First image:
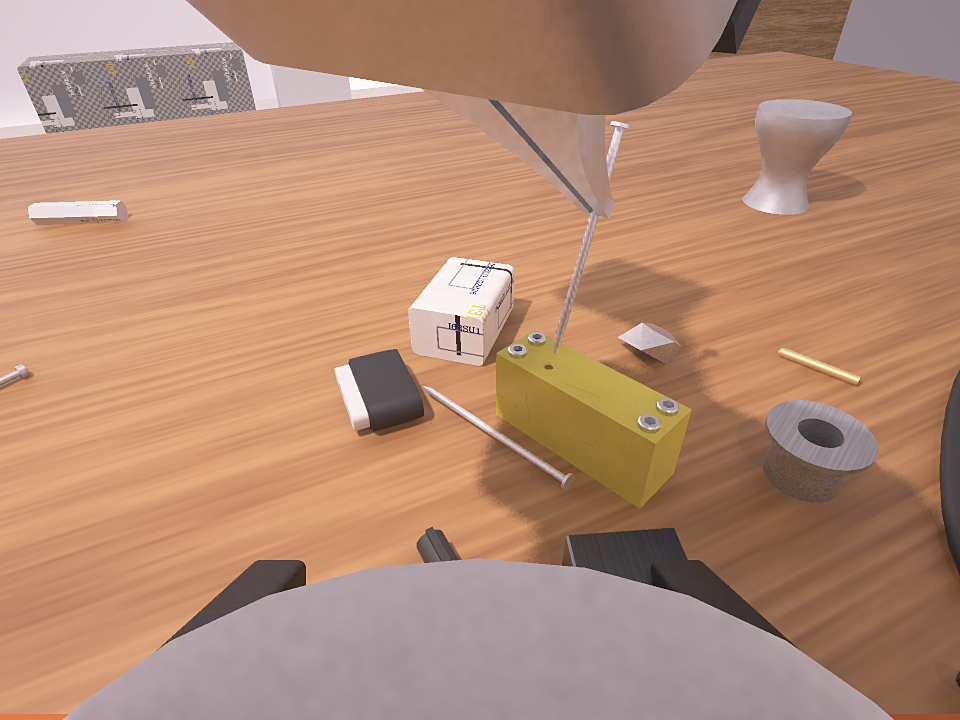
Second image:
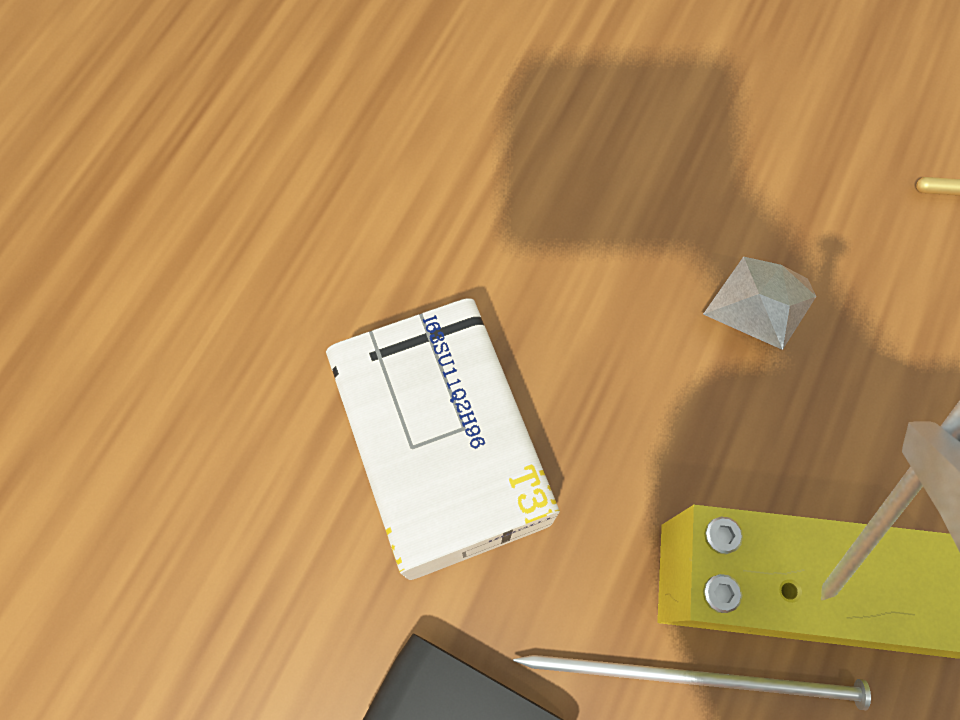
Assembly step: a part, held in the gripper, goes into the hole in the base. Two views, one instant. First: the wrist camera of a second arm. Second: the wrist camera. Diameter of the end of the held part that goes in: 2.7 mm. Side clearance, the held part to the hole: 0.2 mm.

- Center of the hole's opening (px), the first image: (548, 366)
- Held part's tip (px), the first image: (553, 354)
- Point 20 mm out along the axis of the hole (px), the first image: (552, 316)
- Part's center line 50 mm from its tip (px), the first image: (598, 202)
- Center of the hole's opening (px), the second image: (790, 590)
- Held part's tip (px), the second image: (822, 599)
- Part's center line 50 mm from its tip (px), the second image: (949, 433)
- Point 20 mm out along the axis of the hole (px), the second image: (835, 584)
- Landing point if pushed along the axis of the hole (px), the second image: (806, 601)
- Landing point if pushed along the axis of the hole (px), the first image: (552, 371)
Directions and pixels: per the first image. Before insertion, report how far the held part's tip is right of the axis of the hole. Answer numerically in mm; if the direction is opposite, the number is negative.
1.4
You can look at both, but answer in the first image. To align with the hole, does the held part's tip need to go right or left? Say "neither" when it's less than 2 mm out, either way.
neither
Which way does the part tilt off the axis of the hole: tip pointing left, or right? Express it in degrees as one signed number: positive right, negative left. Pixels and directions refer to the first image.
-11
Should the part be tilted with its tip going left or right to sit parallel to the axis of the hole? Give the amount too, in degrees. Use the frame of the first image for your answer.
Right, 11°
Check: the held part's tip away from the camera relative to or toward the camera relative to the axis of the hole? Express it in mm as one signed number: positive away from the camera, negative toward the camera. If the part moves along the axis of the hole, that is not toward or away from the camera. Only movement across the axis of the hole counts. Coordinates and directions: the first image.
-2.9
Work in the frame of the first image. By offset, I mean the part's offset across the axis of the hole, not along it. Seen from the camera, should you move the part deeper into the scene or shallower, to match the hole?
Deeper
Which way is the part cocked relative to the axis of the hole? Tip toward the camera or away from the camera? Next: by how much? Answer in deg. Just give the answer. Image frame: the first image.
Toward, 19°
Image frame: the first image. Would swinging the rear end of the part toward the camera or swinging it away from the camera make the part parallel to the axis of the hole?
Toward
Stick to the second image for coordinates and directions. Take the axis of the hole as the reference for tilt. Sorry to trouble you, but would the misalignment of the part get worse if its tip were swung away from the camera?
No
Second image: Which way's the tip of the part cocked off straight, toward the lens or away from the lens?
Toward
